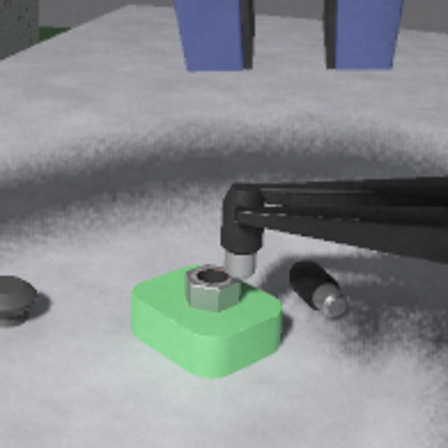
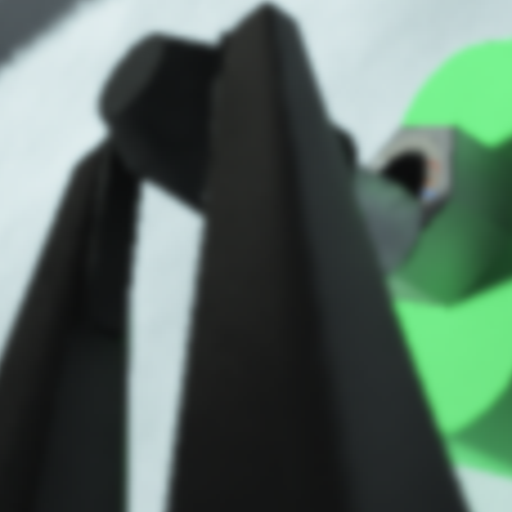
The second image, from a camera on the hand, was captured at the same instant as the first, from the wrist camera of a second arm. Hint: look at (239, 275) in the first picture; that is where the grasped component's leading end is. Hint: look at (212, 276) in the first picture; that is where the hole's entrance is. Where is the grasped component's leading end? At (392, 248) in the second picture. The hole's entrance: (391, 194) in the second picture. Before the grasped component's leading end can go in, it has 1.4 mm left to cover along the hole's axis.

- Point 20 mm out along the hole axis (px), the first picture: (214, 233)
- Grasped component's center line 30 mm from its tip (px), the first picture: (243, 208)
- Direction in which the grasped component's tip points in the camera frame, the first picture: [-0.08, 0.95, 0.29]
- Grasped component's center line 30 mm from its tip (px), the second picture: (196, 120)
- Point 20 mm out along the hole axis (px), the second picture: (268, 116)
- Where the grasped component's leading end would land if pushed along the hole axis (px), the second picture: (401, 254)
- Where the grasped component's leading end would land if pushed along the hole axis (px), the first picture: (239, 277)
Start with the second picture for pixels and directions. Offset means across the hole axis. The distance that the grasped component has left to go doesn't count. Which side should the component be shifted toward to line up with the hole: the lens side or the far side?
the far side
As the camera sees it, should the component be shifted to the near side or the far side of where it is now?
the far side
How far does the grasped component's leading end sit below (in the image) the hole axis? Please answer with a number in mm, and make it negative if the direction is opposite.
6
